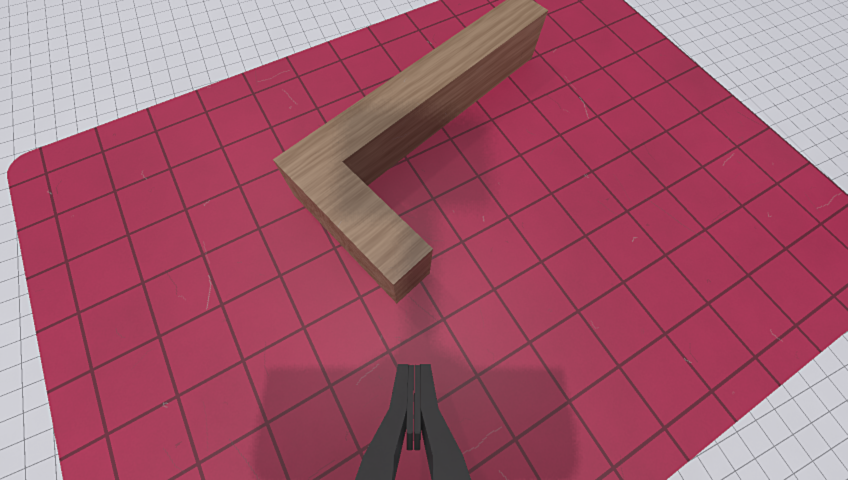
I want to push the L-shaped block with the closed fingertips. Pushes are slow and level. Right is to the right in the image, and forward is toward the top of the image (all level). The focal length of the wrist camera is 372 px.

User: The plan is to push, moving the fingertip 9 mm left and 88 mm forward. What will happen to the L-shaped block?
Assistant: It slides, and turns clockwise by about 5° (seen from above).
